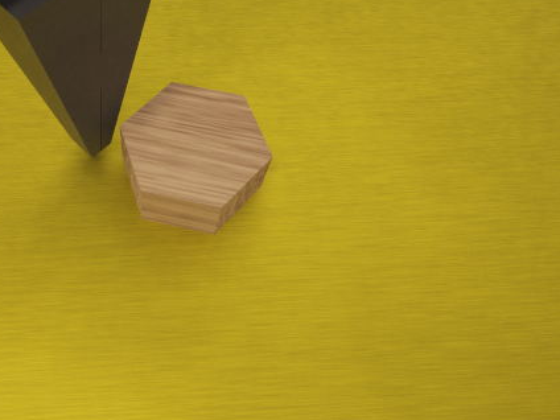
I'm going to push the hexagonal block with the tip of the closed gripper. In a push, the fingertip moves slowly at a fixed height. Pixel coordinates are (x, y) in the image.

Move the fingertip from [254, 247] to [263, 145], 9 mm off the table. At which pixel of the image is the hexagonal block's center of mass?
[192, 157]

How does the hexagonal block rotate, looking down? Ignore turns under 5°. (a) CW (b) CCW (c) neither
b
